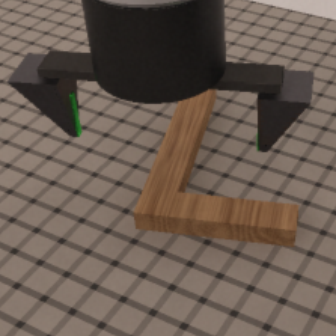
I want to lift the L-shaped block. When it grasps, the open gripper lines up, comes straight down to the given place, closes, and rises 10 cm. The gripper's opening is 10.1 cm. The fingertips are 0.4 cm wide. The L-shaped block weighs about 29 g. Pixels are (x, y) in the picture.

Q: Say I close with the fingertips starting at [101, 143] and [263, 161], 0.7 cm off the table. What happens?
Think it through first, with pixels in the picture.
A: Way in: clear.
The fingers overlap it by 0.6 cm from their tips.
Width at the pads: 1.9 cm
Once gripped, the pads press on it head-on.
Weight: about 29 g
Center of mass: [197, 169], 2.1 cm horizontally from the middle of where it's gripped
The pads can hold that.
Answer: It's held firmly, and lifts cleanly.
